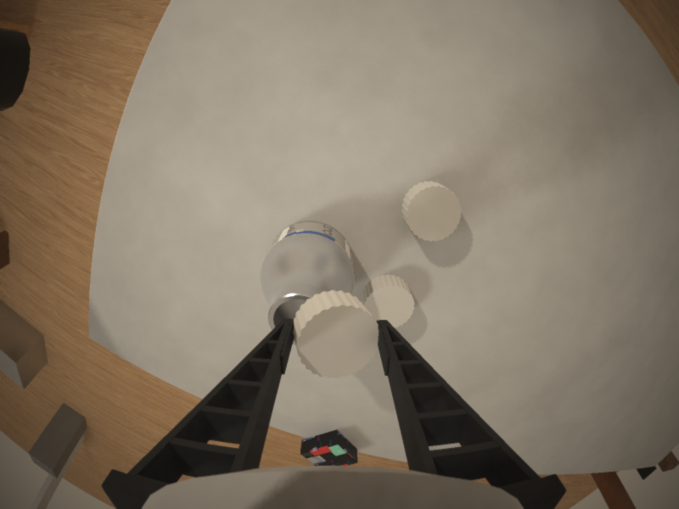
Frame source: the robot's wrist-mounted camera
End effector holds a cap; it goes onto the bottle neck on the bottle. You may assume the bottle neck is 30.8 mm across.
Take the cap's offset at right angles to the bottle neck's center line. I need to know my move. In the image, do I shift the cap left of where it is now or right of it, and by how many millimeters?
Left of it, 15.0 mm
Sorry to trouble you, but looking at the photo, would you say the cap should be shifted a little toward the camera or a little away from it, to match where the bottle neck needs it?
away
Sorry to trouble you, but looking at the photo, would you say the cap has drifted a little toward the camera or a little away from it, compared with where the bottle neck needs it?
toward
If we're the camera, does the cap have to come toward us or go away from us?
away from us
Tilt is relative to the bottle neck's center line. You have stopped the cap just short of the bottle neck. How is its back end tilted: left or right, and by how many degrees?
Right, 13°
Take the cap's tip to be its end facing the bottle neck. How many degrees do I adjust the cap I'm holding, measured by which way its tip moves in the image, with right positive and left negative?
13°
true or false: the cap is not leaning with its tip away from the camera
false
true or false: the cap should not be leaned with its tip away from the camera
true
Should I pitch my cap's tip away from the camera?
No.
